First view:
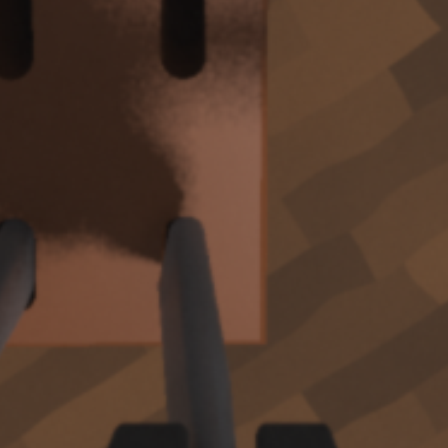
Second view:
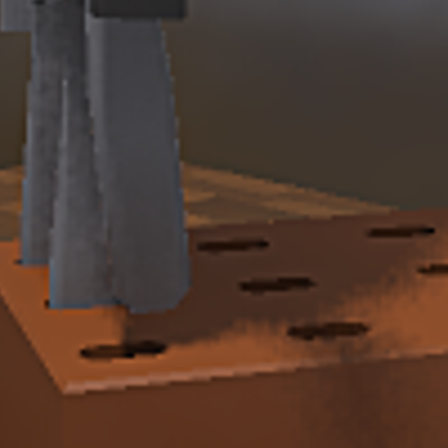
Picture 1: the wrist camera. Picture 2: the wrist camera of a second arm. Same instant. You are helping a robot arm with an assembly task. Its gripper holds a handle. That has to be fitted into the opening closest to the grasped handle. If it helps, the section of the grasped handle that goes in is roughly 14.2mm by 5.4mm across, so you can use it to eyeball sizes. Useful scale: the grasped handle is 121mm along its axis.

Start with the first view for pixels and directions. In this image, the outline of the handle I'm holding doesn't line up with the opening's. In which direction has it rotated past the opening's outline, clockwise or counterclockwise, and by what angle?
Clockwise, 12°.

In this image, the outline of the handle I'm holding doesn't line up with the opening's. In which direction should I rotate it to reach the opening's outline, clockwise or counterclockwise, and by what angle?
Counterclockwise, 12°.

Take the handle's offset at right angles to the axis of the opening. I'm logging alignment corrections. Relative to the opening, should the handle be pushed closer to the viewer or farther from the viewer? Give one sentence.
It should be pushed farther from the viewer.

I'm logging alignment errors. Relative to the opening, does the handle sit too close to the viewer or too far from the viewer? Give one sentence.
It sits too close to the viewer.

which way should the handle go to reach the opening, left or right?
right

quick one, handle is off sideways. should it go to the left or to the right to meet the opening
to the right

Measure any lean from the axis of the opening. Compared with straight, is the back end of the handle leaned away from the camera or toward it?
Away from the camera

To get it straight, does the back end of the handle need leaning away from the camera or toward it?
Toward the camera

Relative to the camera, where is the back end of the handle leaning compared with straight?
Away from the camera

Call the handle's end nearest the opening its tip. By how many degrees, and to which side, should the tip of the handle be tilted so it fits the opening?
4° to the right

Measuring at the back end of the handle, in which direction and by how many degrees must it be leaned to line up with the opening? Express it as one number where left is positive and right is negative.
+4°
